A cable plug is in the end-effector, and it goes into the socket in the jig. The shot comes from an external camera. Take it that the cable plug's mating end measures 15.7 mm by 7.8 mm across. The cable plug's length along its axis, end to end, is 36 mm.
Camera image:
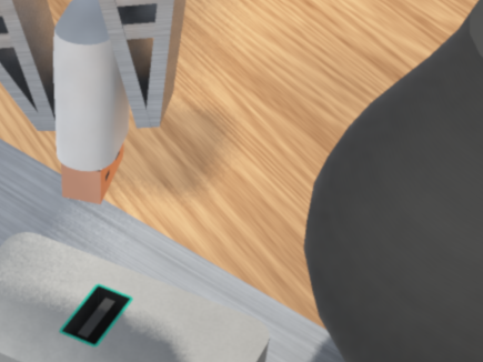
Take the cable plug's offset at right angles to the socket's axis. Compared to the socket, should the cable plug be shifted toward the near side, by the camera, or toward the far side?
Toward the near side, 1.5 mm.

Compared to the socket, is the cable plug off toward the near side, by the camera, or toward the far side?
Toward the far side, 1.5 mm.

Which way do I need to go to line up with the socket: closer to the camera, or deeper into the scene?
Closer to the camera.

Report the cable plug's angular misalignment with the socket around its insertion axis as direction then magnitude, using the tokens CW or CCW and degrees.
CCW 12

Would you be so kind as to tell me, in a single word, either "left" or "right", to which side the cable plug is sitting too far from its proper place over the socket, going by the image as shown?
left

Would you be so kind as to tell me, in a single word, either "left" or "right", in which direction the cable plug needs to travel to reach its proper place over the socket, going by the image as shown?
right
